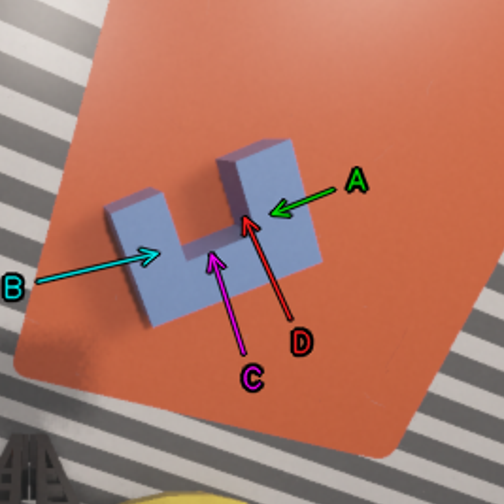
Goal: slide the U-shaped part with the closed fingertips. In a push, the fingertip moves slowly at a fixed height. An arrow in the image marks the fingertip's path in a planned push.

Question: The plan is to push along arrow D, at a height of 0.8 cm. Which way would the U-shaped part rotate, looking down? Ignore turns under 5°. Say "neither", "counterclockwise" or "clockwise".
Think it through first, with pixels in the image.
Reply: The push goes from (290, 319) to (244, 218).
In the image, it goes mostly up.
The center of mass is at (211, 240). Projected to the push's height, it's at (207, 238).
The push's line passes right of the center of mass.
Pushing up, right of the center of mass, turns it counterclockwise.
Answer: counterclockwise
